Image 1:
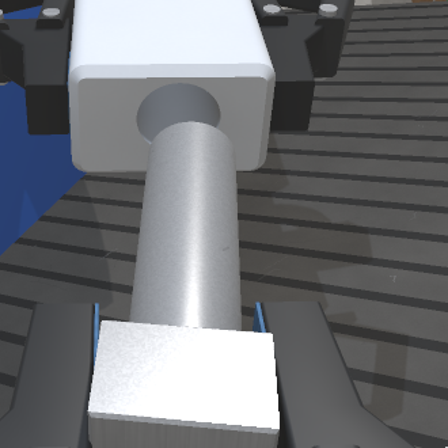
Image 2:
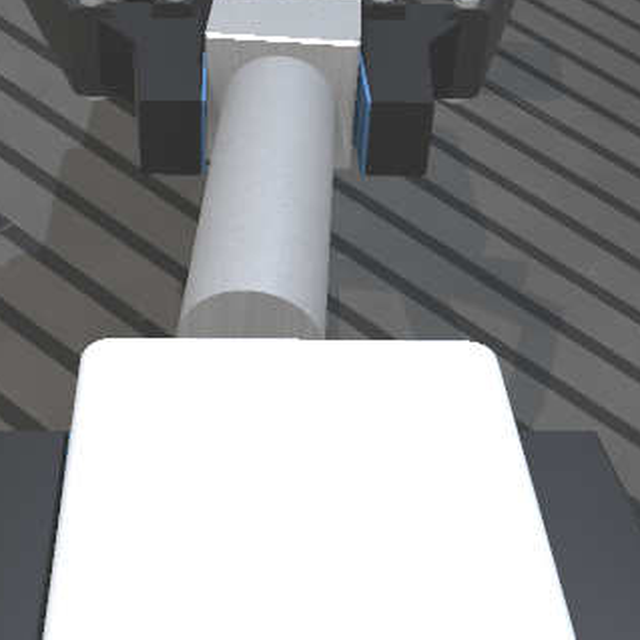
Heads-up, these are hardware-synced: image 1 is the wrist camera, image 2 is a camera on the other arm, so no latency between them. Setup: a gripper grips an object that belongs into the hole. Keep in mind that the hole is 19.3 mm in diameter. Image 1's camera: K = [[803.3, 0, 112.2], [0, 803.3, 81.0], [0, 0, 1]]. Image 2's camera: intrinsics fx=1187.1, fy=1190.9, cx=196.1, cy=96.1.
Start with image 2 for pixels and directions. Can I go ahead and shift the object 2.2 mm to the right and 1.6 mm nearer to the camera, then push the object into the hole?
No. Swing the object's tail end 6 degrees to the left, pivoting on its tip. Then make that move, and push it straight in.
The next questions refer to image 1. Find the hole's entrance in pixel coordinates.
[178, 118]
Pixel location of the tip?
[191, 157]
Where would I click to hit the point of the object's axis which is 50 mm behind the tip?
[184, 341]
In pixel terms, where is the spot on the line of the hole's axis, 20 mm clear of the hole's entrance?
[185, 173]
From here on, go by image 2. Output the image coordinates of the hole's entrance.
[270, 410]
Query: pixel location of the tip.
[249, 347]
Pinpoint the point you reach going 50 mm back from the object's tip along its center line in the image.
[276, 129]
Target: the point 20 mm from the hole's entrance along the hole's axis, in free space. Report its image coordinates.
[264, 295]
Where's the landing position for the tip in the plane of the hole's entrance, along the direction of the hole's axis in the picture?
[252, 420]
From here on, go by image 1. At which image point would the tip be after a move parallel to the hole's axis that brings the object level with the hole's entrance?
[187, 124]
